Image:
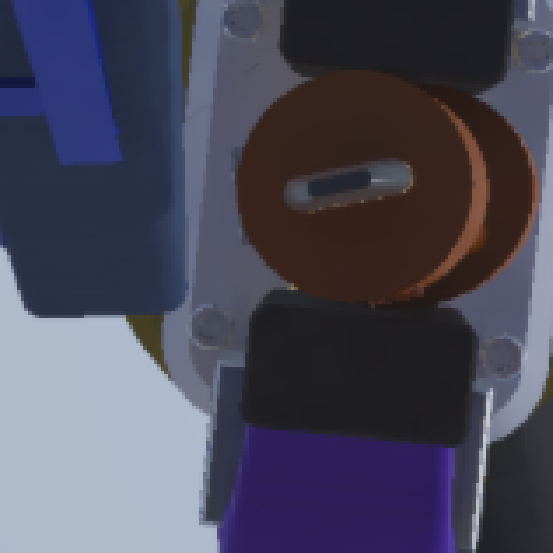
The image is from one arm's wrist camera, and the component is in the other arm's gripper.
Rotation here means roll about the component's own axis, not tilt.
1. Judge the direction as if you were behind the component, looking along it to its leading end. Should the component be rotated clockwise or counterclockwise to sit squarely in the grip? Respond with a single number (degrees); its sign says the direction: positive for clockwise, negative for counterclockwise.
-18

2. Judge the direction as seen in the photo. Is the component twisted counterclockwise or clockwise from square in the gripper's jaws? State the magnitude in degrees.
Counterclockwise, 18°

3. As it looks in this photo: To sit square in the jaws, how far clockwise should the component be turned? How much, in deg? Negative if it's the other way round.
18
